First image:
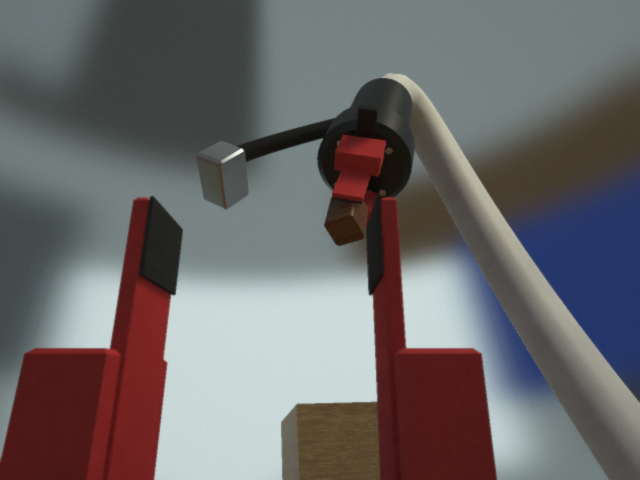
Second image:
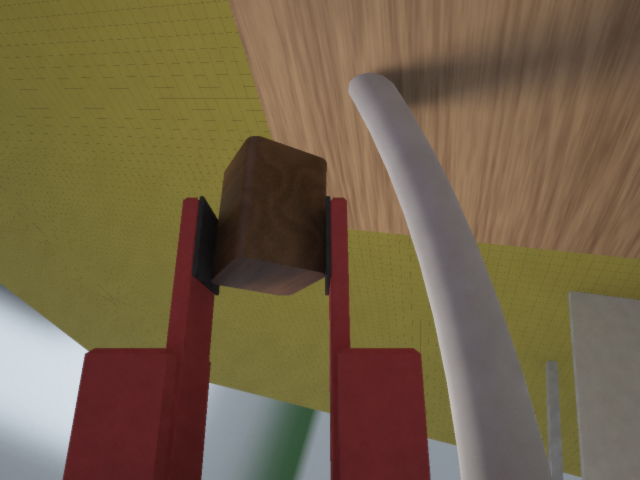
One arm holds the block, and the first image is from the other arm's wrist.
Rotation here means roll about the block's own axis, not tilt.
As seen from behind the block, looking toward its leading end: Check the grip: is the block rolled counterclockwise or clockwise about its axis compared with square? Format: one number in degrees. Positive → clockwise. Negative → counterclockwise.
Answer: 30
